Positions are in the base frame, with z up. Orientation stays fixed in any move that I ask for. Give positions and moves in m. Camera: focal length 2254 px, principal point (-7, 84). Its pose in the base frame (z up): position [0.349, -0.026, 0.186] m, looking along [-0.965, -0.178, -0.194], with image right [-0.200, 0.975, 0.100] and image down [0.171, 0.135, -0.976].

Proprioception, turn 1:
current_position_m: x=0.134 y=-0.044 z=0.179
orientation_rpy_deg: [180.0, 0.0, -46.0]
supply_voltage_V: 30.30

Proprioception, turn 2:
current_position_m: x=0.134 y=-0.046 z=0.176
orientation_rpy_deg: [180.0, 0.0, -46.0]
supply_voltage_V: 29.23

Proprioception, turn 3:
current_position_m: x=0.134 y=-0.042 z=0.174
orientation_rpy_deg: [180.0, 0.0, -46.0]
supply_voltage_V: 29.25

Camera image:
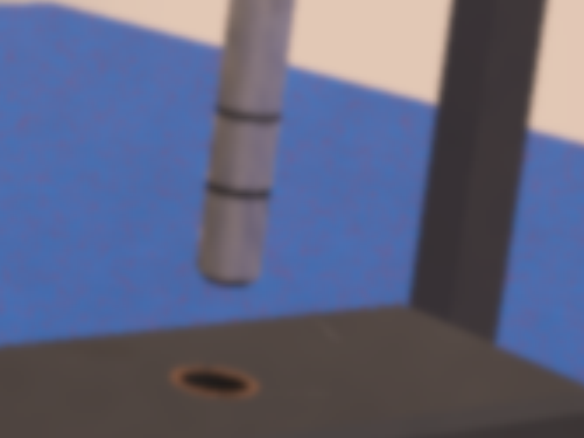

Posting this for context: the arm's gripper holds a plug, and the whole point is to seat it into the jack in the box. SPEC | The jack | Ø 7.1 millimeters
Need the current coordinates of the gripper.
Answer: x=0.134 y=-0.042 z=0.174
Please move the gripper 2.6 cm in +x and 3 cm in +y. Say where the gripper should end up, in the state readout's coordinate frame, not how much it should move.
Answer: x=0.160 y=-0.012 z=0.174
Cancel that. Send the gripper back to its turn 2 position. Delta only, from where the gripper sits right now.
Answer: x=0.000 y=-0.004 z=0.002
